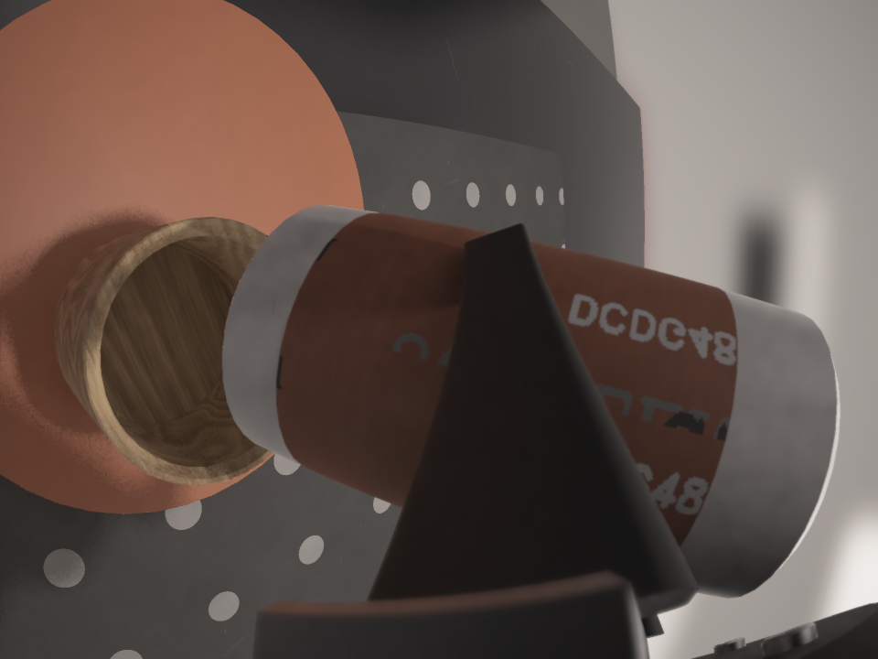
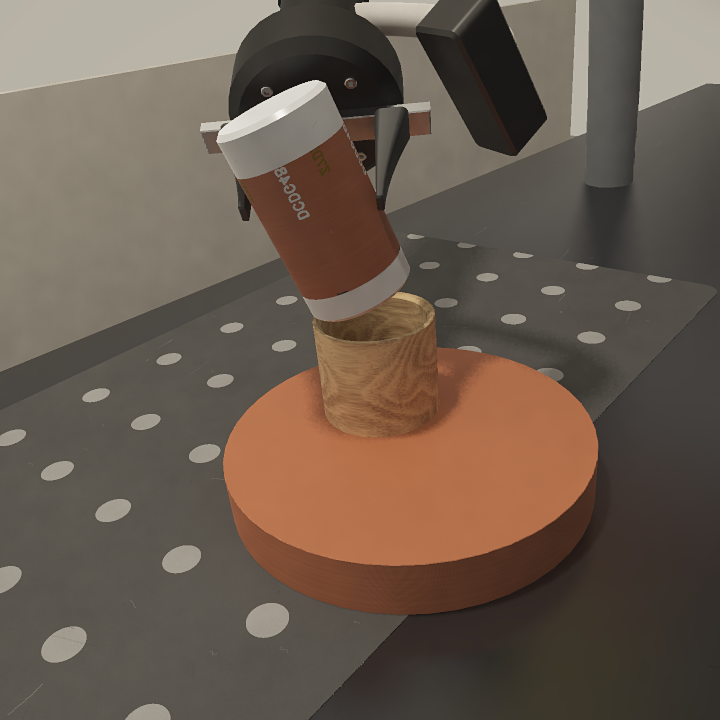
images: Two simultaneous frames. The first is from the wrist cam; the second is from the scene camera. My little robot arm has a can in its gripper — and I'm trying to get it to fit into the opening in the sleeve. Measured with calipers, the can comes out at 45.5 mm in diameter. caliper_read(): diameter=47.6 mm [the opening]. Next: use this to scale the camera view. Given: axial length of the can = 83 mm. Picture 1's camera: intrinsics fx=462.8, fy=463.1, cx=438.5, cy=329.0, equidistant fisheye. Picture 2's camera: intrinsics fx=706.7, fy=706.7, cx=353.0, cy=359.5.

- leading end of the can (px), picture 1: (302, 327)
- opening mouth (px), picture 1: (216, 356)
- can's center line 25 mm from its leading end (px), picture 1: (427, 365)
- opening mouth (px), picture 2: (373, 315)
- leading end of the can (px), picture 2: (361, 292)
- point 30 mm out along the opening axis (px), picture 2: (367, 251)
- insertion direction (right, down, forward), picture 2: [0.10, 0.88, 0.47]
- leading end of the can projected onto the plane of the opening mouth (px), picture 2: (365, 326)
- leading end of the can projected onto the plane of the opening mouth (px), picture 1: (257, 320)
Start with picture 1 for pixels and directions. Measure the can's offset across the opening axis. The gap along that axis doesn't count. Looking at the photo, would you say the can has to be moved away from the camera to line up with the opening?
No
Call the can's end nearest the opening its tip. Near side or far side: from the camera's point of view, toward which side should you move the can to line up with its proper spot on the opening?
Near side
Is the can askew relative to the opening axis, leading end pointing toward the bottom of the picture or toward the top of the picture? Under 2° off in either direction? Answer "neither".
up
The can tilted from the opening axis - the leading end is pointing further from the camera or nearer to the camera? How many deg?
19° nearer
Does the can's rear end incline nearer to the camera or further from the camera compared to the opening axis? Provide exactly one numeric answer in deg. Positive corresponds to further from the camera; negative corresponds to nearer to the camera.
19
